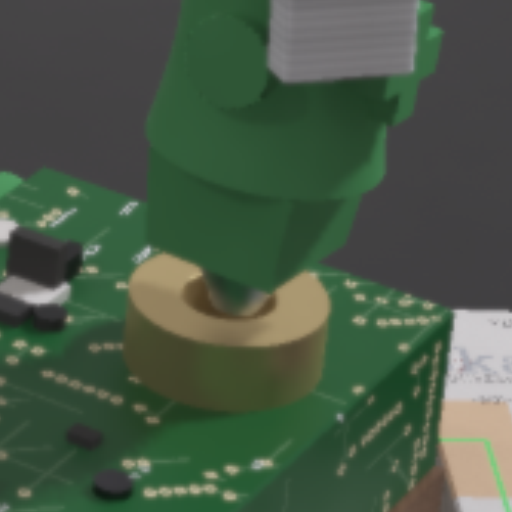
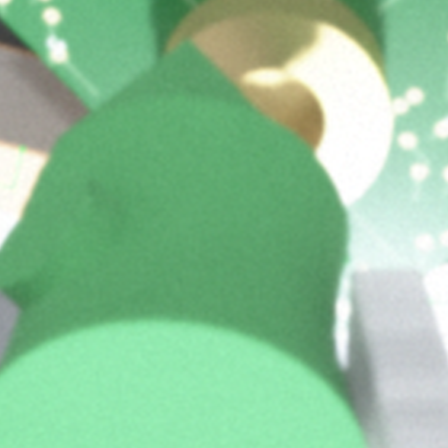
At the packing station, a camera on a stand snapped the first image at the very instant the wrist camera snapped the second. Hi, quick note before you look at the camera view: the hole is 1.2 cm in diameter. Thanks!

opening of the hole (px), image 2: [269, 124]
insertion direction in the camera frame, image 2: [0.11, -0.45, 0.89]
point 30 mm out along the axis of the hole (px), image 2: [256, 276]
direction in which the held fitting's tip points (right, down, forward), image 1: [-0.16, 0.94, 0.30]
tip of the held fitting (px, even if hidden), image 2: [196, 113]
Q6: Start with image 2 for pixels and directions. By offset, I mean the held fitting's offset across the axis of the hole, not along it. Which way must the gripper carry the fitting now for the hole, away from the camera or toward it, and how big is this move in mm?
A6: Away from the camera, 1.6 mm.
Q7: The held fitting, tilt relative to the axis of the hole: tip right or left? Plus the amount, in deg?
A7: 2.8 degrees left
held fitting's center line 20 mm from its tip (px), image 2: [186, 227]
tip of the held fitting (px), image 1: [234, 304]
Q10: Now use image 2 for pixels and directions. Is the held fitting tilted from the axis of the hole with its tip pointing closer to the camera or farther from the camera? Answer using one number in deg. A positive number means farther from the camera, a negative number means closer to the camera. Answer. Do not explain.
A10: -5.4
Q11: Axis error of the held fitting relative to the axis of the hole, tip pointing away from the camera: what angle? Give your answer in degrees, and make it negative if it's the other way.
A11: -5.4
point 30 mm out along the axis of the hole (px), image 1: [252, 81]
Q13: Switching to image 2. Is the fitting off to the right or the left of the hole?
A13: It's off to the left.
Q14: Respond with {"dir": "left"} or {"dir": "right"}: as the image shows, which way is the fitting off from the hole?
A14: {"dir": "left"}
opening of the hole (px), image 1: [229, 295]
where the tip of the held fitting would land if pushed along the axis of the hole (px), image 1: [232, 326]
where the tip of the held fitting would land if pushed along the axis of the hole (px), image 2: [199, 101]
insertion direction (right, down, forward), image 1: [-0.08, 0.93, 0.37]
